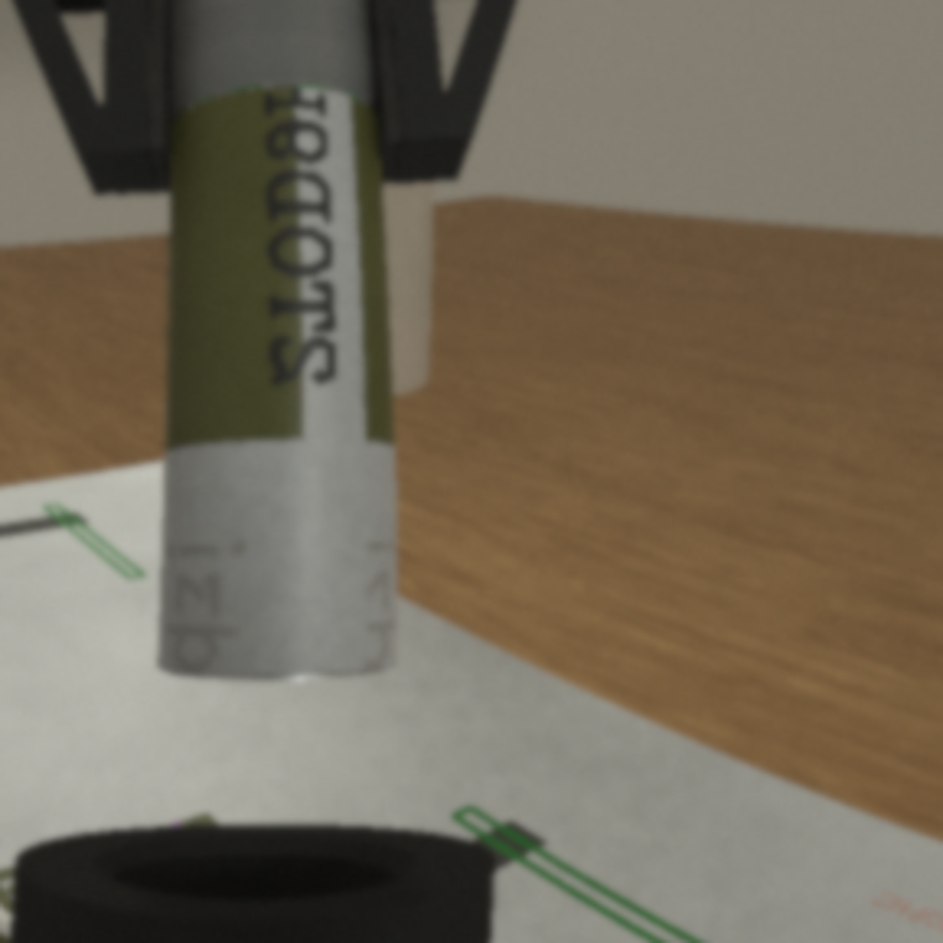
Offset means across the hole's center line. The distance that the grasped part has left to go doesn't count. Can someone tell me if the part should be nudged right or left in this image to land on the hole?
It should be nudged left.
